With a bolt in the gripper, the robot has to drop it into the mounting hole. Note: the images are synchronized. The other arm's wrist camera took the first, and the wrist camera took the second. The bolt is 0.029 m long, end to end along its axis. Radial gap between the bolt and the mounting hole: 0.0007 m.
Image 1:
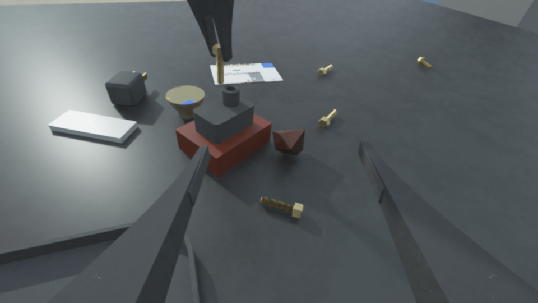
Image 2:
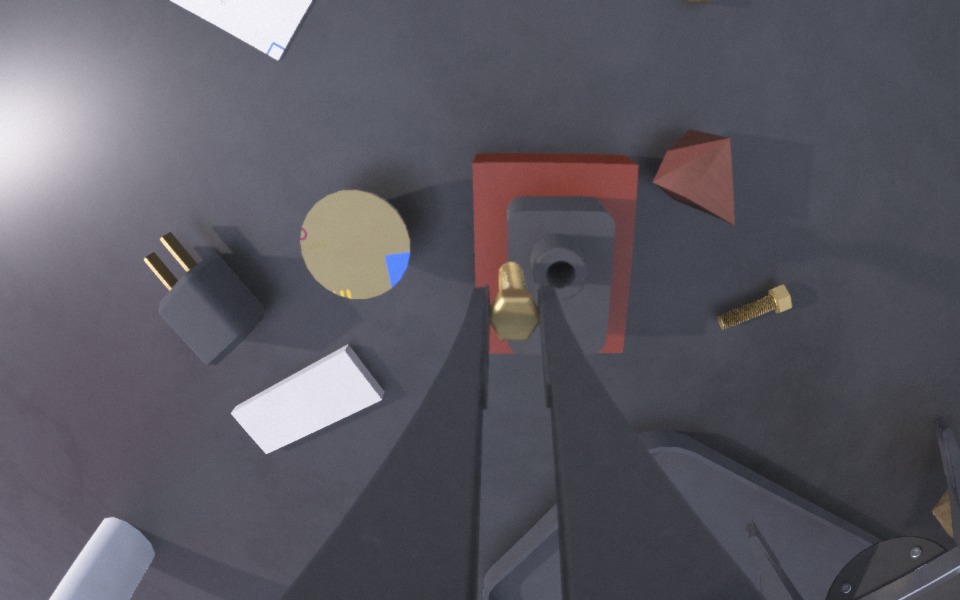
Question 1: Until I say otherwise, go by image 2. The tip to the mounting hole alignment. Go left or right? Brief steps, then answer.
Tip at [510, 272], mounting hole at [560, 274]
Gap along the axis ≈ 0.2 mm
Pushed straight in, it lands at [510, 272]
Its miss has a component of 49.1 px left
Scale that way ≈ 3.99 px/mm
Offset = 49.1 / 3.99 = 12.3 mm
Final answer: Right
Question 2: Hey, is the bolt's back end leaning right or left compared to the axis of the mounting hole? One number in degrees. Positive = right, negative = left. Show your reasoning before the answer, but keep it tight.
Tip at [510, 272]
20 mm back along its center line: [513, 303]
If it were straight, that would be at [511, 305]
The difference has a component of 2.2 px right
At about 4.65 px/mm, that's 2.2 / 4.65 = 0.5 mm
Its back end leans asin(0.5 / 20) = 1° that way, so its tip points left
Final answer: 1
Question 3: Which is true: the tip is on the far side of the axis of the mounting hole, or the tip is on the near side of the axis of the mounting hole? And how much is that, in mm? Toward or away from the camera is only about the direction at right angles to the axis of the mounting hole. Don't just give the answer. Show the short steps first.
Image 2: tip at [510, 272], mounting hole at [560, 274]
Image 1: tip at [220, 82], mounting hole at [230, 88]
Let g be the gap along the axis, d the offset away from image 2's camera, and s the offset to the right in image 2
s ≈ -12.3 mm
In image 2 it looks -3.7 mm out along the axis: 0.37 g + 0.92 d + 0.11 s = -3.7
In image 1 it looks 4.7 mm out along the axis: 0.88 g - 0.37 d - 0.29 s = 4.7
Solving: g = 0.2 mm, d = -2.6 mm
Final answer: 2.6 mm to the near side
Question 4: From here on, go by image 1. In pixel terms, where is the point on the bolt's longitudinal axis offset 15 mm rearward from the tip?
[220, 64]
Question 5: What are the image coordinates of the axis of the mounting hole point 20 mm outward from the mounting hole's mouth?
[230, 63]
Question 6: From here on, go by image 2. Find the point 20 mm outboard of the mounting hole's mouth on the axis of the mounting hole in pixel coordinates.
[569, 307]
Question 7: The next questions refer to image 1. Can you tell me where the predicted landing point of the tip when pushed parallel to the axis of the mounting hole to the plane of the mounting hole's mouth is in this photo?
[220, 82]
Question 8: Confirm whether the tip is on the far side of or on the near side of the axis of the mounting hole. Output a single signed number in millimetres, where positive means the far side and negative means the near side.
9.7
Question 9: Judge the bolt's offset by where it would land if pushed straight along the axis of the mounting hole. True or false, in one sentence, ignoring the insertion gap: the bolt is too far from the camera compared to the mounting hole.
True, it is too far from the camera.
